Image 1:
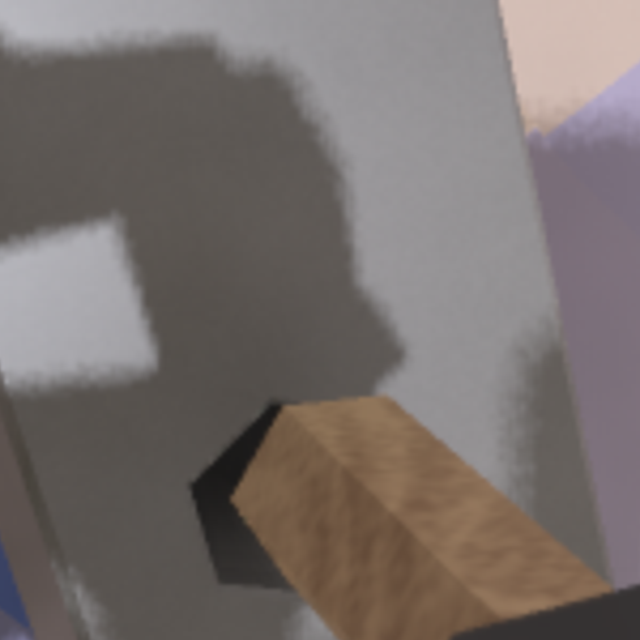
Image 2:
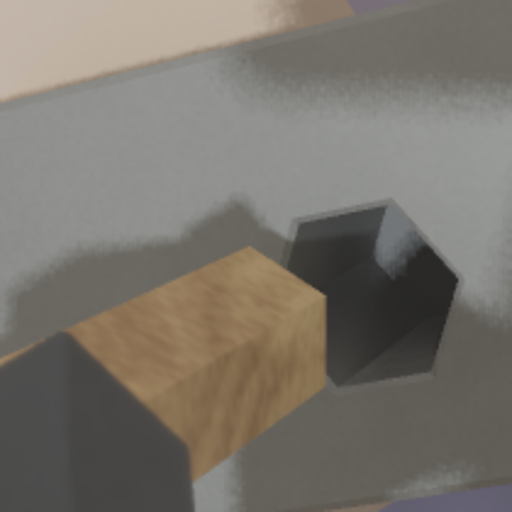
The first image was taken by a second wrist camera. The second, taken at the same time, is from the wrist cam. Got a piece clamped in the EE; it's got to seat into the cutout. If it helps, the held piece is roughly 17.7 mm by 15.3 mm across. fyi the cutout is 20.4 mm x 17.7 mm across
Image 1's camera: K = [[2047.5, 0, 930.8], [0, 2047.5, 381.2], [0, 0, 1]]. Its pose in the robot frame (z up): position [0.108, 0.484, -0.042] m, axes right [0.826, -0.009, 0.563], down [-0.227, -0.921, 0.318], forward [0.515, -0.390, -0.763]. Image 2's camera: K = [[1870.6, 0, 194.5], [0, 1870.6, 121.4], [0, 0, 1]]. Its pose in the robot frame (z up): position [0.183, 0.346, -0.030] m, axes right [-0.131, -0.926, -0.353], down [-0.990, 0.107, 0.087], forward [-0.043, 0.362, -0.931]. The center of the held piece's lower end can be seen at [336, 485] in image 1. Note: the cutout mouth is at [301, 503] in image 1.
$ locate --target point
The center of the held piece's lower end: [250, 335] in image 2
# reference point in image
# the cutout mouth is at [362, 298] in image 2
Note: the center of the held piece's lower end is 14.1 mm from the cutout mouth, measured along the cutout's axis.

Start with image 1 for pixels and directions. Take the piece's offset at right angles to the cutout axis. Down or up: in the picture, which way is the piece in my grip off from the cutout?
up
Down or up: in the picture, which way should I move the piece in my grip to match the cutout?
down
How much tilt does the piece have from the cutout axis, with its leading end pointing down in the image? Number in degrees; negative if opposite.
1
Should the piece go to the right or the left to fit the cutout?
It should go to the right.
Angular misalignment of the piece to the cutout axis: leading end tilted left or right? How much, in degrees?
0°
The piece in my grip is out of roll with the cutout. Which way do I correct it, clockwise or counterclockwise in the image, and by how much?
Clockwise, by 16°.
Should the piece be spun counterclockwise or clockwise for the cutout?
Clockwise
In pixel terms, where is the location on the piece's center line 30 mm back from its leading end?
[472, 623]
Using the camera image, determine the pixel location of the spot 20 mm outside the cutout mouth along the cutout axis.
[379, 589]
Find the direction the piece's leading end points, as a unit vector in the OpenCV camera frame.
[-0.56, -0.30, 0.77]
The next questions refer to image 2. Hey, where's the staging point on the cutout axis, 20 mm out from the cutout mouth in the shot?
[304, 335]
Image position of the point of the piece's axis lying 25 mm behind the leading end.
[149, 394]
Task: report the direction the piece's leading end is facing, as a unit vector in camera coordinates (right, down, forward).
[0.37, -0.10, 0.92]
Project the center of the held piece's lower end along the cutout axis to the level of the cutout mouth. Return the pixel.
[294, 309]
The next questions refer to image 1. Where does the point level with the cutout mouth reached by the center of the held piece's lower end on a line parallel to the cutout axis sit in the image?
[282, 430]
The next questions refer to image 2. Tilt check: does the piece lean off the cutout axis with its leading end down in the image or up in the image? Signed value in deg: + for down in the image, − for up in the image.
-1
